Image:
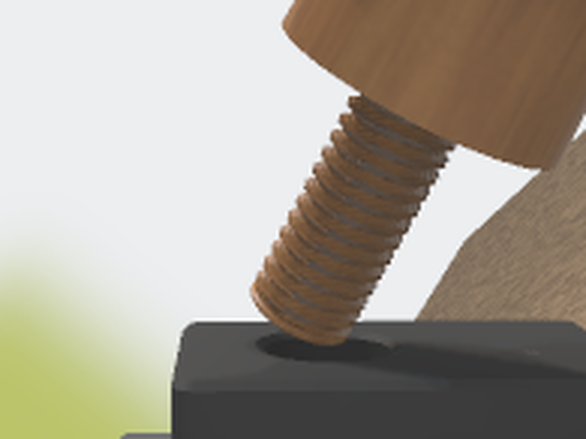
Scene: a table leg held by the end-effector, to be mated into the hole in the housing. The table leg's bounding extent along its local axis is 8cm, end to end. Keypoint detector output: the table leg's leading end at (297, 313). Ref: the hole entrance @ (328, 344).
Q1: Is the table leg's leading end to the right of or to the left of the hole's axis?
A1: Left

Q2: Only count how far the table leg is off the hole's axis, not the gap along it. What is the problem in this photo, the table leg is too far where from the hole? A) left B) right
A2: A

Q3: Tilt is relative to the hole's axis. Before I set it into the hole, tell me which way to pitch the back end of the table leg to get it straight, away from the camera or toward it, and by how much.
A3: Away from the camera by 15.2°

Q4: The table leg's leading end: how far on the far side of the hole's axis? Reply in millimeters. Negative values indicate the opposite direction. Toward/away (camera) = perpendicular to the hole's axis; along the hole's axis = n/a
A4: 1.5

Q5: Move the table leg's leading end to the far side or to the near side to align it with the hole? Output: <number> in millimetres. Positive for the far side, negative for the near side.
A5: -1.5

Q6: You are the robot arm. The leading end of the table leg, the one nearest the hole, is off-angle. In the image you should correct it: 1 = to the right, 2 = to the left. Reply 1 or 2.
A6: 1

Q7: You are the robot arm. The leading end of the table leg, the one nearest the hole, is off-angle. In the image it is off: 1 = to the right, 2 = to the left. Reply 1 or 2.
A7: 2
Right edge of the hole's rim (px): (394, 345)
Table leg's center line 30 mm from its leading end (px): (465, 7)
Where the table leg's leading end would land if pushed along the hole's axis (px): (297, 340)
